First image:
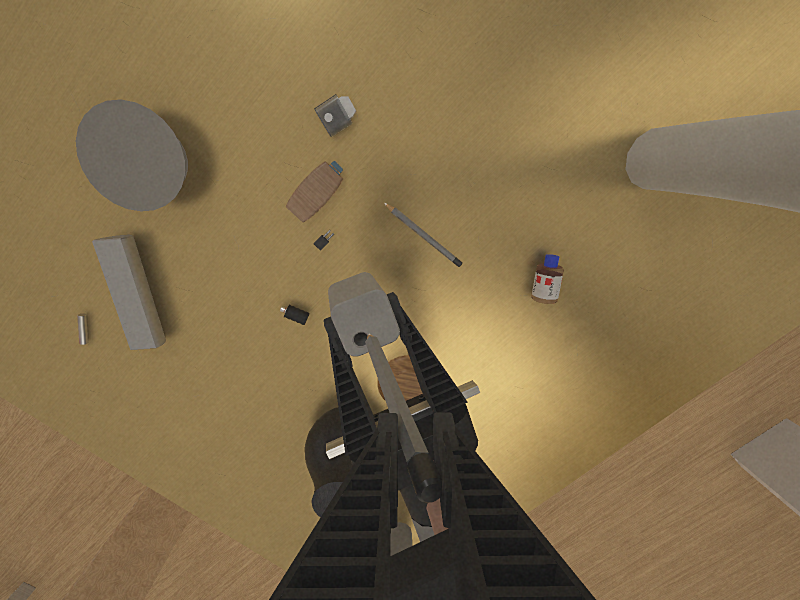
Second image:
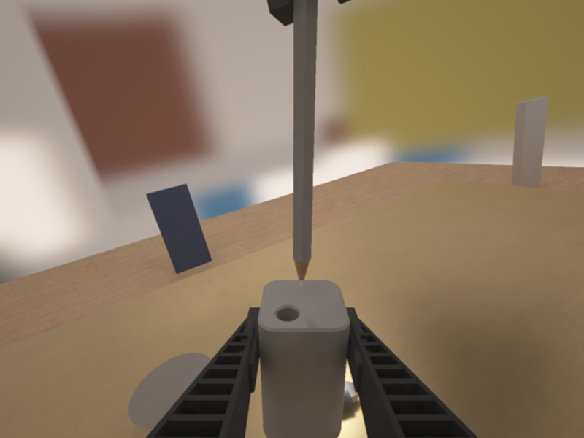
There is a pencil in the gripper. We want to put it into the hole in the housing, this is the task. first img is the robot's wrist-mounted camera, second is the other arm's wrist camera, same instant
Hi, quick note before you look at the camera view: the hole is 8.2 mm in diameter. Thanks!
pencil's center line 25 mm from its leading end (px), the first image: (376, 352)
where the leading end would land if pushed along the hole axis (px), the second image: (301, 305)
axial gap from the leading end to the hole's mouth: 8 mm
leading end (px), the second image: (301, 285)
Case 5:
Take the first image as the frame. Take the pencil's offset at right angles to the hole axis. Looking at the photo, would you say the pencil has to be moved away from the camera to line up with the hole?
Yes
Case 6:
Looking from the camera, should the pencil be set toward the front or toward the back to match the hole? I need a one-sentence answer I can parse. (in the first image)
It should be set toward the back.
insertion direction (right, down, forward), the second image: [0.00, 0.95, 0.31]
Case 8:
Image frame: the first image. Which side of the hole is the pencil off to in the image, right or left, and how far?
Right, 5 mm
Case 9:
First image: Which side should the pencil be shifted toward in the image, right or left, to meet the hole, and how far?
Left, 5 mm
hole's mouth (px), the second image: (287, 312)
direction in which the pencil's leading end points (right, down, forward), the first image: [-0.21, -0.26, 0.94]
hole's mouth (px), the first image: (361, 339)
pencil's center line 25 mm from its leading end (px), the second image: (302, 222)
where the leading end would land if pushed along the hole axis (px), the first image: (367, 329)
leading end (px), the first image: (369, 334)
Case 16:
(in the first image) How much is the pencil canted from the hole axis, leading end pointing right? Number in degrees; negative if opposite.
0
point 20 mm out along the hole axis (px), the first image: (365, 353)
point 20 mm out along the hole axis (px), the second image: (287, 263)
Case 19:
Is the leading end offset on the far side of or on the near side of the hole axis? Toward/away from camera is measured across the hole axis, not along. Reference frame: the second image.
far side
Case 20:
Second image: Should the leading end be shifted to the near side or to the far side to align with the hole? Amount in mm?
near side, 5 mm
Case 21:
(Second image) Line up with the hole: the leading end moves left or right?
left
